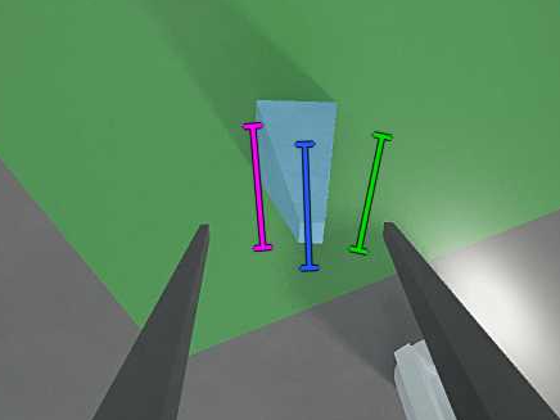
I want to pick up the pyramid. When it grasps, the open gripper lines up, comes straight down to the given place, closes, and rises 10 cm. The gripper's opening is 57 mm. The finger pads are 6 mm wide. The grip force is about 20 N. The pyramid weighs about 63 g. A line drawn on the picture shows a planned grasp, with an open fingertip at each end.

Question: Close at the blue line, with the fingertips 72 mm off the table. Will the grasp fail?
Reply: No
